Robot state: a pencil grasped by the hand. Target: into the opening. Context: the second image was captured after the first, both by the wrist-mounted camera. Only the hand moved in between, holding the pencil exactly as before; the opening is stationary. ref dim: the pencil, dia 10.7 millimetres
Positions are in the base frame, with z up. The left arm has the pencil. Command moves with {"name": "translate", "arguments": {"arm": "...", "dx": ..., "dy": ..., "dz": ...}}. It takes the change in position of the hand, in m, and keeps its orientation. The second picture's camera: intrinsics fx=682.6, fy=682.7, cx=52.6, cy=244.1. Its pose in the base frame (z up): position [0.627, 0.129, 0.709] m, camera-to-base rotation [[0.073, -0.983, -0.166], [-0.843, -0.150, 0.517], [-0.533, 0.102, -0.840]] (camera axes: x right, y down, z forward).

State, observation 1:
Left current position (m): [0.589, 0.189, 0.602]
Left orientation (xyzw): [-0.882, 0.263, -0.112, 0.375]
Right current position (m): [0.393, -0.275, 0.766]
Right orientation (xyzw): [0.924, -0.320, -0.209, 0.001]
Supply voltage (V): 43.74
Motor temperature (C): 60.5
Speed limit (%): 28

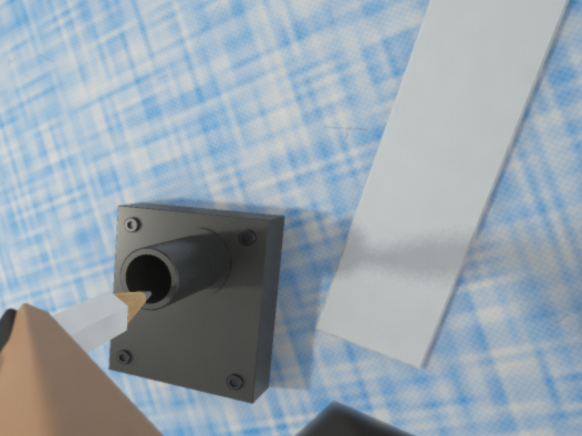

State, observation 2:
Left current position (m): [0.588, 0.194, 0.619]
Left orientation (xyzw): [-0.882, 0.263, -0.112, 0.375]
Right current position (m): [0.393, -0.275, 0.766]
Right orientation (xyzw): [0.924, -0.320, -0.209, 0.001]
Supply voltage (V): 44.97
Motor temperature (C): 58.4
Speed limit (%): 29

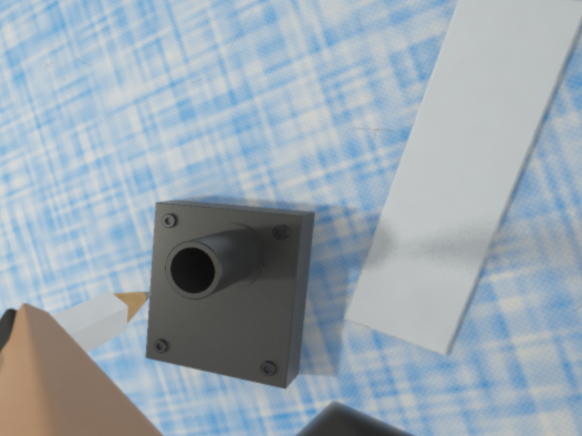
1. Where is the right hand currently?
[0.393, -0.275, 0.766]
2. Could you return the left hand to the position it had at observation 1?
{"name": "translate", "arguments": {"arm": "left", "dx": 0.001, "dy": -0.005, "dz": -0.017}}
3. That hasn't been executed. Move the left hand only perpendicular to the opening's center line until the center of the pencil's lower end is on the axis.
{"name": "translate", "arguments": {"arm": "left", "dx": 0.004, "dy": -0.003, "dz": 0.000}}
